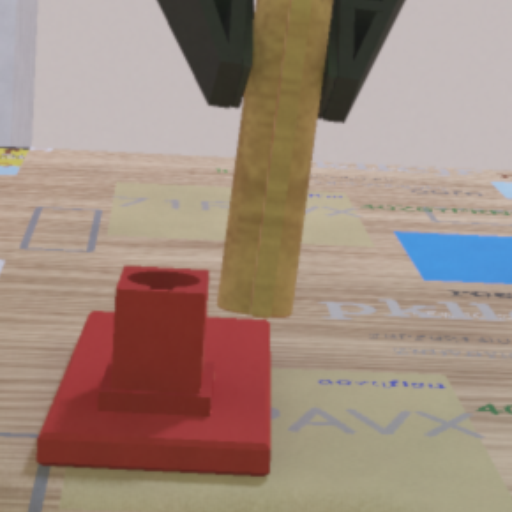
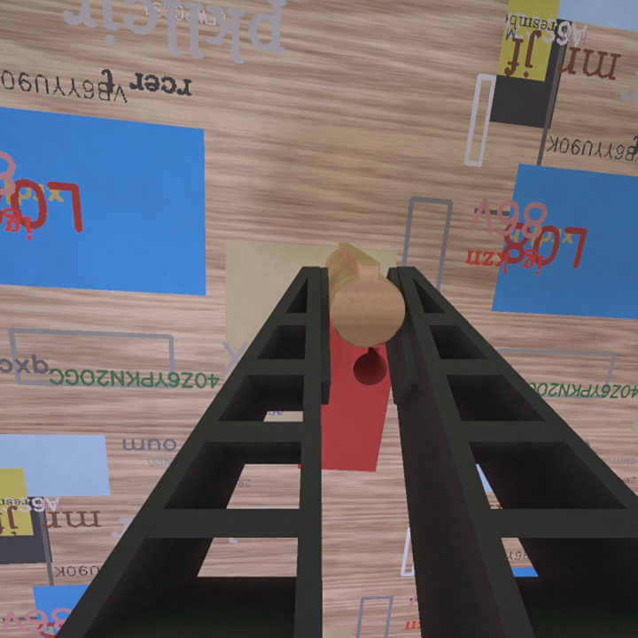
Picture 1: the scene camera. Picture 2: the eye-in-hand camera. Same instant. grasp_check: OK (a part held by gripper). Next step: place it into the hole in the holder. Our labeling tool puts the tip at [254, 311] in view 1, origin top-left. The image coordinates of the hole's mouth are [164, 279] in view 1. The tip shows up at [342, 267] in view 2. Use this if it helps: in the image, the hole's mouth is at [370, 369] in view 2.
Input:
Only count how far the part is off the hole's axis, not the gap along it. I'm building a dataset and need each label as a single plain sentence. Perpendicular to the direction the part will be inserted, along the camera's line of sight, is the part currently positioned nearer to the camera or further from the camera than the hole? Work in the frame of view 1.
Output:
It is positioned nearer to the camera.

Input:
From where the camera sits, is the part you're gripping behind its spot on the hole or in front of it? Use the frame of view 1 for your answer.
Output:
In front

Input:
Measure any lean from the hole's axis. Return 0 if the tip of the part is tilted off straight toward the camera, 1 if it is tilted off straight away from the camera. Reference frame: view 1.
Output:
0

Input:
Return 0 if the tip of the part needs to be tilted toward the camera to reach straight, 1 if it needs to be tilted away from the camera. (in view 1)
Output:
1

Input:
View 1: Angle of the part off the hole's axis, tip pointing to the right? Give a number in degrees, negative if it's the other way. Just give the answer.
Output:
-4

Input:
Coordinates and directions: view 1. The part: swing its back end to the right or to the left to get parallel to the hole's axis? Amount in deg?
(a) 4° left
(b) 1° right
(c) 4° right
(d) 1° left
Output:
a

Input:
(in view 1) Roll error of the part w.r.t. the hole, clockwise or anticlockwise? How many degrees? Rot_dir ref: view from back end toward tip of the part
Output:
anticlockwise, 7°
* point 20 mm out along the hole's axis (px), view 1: [169, 172]
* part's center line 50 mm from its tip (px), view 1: [293, 10]
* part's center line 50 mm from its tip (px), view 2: [364, 307]
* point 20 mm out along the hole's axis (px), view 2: [386, 392]
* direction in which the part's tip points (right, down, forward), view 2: [0.00, -0.31, 0.95]
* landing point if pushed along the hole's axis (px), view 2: [340, 267]
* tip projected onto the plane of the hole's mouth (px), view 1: [252, 333]

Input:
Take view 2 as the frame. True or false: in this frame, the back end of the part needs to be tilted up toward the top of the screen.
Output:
True

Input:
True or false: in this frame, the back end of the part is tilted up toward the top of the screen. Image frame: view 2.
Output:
False

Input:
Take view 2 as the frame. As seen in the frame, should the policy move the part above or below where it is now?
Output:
Below

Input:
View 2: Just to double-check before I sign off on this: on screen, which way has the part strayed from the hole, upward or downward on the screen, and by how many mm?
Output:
Upward, 39.0 mm
